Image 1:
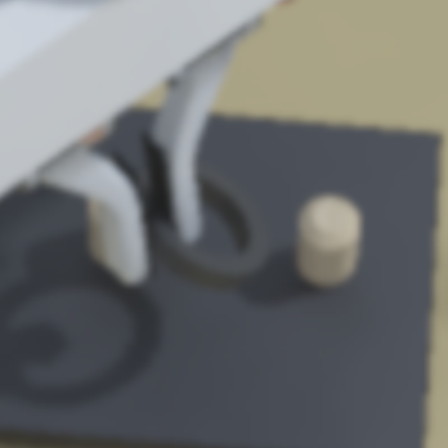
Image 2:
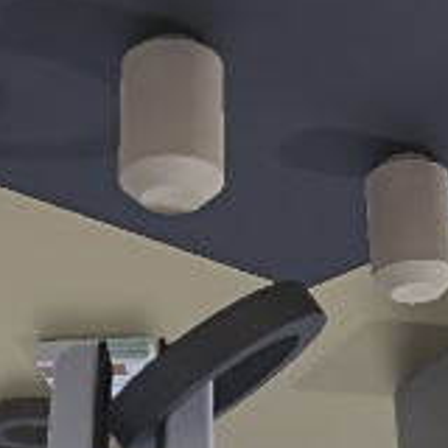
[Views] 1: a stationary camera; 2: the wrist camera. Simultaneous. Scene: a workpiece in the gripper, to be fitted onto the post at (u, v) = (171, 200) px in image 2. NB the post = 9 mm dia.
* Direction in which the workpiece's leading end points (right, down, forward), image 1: [-0.51, 0.68, 0.53]
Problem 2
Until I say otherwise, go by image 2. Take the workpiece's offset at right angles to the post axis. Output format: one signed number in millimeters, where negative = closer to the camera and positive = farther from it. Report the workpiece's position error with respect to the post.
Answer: 14.7
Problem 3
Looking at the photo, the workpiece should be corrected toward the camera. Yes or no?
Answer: Yes
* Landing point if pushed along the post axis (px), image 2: (203, 269)
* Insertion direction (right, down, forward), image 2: [-0.04, -0.92, 0.39]
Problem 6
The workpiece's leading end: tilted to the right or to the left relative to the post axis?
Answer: Left
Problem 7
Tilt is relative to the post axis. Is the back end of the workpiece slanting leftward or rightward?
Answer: It slants rightward.
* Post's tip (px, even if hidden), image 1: (118, 199)
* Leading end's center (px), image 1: (190, 232)
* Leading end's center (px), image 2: (204, 352)
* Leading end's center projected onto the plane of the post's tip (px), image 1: (189, 259)
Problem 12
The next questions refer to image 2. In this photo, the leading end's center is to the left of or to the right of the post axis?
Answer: Right
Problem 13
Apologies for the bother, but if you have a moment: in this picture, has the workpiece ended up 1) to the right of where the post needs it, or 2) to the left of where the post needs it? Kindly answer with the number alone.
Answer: 1
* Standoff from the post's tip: 8.5 mm
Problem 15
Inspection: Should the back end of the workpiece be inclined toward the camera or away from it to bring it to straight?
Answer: The back end should be inclined 4.6° toward the camera.
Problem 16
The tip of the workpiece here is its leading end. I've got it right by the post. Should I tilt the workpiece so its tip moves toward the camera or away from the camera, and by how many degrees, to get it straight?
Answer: Tip away from the camera, 4.6°
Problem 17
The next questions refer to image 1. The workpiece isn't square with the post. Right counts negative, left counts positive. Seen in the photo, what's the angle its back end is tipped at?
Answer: -29.1°
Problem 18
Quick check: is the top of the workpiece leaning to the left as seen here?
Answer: No.
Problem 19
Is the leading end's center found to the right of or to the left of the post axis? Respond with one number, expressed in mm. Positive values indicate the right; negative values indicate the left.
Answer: 11.0
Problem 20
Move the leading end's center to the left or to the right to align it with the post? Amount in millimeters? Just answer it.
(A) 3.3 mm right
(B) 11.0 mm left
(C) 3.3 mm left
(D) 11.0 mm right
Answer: B
